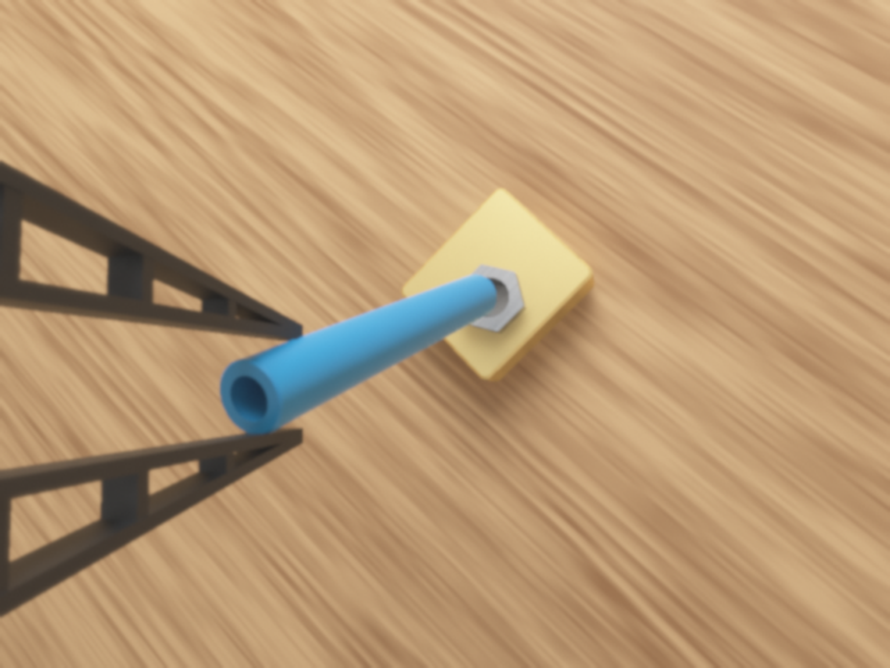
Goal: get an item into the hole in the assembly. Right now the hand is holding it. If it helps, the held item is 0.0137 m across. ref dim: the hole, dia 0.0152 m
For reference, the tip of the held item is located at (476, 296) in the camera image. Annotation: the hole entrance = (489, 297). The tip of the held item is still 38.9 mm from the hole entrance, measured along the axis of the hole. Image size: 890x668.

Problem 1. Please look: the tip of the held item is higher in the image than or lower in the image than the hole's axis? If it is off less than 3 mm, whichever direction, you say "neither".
Lower

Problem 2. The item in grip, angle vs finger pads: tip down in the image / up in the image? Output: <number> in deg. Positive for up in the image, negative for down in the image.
16

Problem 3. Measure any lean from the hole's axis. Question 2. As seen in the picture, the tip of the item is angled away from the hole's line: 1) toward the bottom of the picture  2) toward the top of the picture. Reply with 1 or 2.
2

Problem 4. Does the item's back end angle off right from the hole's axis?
No

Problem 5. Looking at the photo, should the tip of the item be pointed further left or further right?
It should be pointed further left.

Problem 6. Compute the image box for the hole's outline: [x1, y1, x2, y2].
[469, 277, 509, 317]

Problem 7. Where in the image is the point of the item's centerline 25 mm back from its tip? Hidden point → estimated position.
(442, 311)

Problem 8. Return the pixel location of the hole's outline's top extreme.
(489, 277)

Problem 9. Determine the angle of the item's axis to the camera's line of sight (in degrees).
24

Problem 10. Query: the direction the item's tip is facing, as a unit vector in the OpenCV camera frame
[0.42, -0.22, 0.88]

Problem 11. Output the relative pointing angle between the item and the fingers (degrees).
21

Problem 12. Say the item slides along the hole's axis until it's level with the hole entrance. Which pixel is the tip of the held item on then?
(499, 314)

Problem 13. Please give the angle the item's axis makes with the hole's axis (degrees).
22
